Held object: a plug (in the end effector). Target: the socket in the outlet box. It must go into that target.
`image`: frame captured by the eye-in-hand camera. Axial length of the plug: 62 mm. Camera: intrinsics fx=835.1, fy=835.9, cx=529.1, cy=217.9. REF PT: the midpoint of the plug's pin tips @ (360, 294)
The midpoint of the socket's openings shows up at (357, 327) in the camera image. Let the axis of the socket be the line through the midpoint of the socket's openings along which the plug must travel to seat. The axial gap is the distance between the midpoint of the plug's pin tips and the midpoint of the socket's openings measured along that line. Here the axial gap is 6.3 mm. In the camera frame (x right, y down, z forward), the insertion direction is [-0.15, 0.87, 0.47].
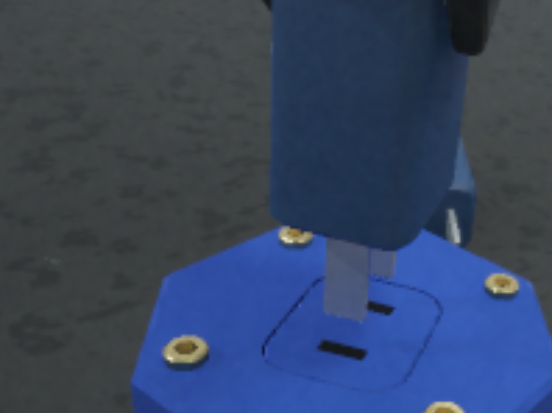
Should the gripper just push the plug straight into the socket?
Yes. It's lined up and straight, so push it straight in.
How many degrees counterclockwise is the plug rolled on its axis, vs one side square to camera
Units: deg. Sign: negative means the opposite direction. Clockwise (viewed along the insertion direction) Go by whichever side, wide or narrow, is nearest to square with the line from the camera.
-19
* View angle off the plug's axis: 55°
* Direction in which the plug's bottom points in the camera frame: [-0.16, 0.87, 0.47]
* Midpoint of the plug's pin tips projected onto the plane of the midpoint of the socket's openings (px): (357, 326)
